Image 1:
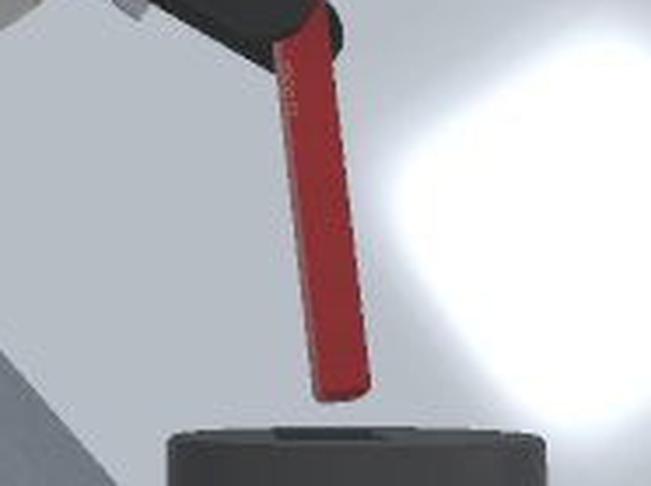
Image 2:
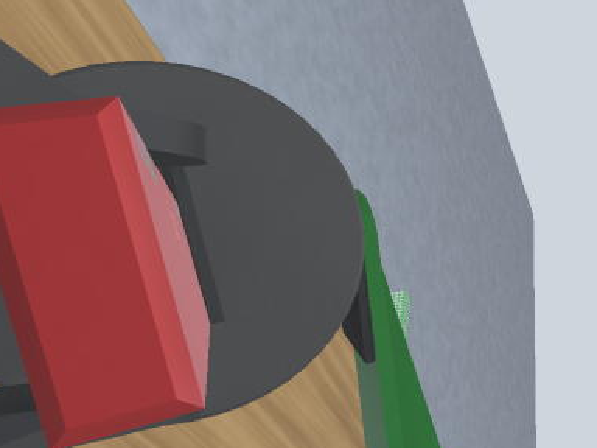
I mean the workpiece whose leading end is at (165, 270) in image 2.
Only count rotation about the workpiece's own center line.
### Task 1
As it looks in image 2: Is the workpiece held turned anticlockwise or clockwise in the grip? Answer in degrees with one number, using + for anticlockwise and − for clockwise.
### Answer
13.6
